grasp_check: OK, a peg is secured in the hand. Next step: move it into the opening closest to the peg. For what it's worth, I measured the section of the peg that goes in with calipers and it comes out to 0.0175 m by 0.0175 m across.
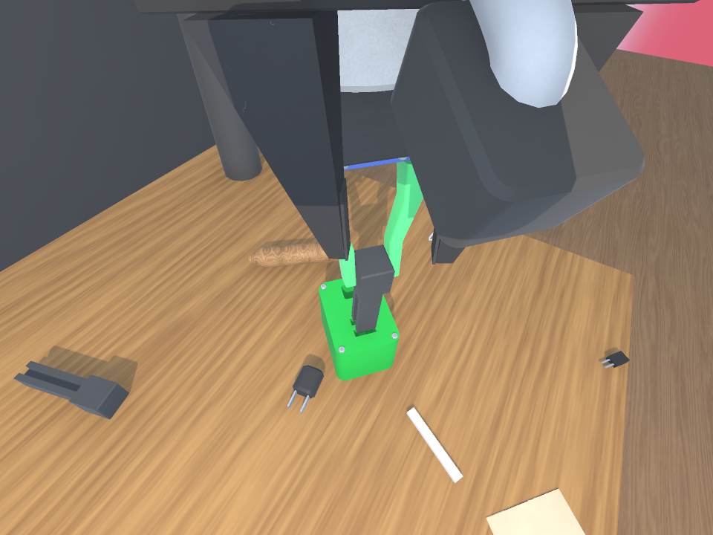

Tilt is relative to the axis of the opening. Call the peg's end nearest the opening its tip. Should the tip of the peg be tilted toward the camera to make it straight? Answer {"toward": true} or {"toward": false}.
{"toward": true}
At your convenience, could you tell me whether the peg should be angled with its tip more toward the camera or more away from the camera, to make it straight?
Toward
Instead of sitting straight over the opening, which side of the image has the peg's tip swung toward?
Left
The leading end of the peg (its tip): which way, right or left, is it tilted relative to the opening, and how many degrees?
Left, 2°
